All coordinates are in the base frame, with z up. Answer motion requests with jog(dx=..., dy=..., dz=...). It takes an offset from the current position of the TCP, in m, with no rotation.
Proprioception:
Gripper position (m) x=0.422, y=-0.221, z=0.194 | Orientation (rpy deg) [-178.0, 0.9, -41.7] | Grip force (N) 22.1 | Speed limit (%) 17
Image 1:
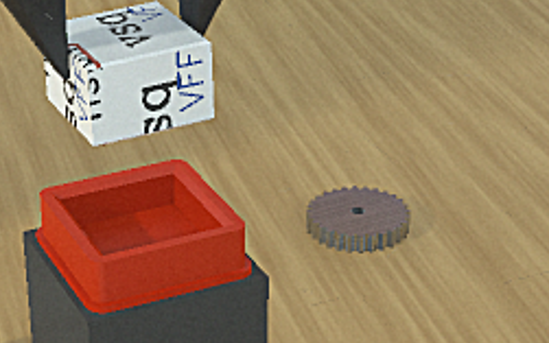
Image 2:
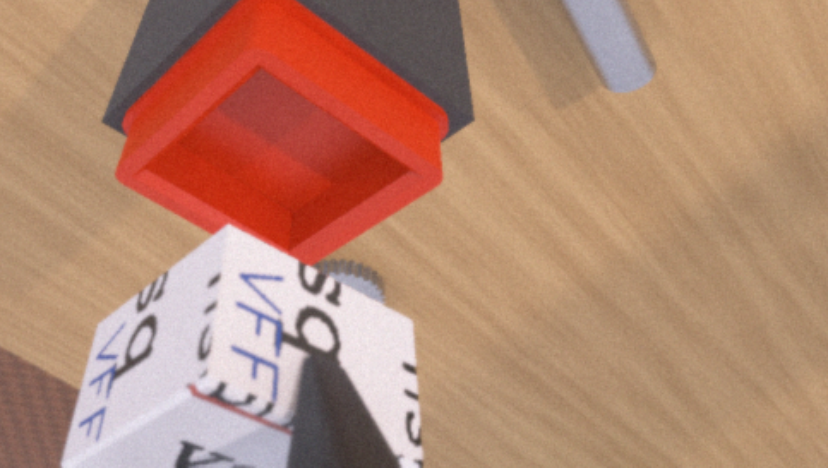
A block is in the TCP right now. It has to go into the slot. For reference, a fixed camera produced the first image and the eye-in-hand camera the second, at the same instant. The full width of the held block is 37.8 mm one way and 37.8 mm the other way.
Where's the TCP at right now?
x=0.422, y=-0.221, z=0.194
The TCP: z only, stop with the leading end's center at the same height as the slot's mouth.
jog(dx=0.000, dy=0.000, dz=-0.036)
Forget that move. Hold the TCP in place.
jog(dx=0.000, dy=0.000, dz=0.000)
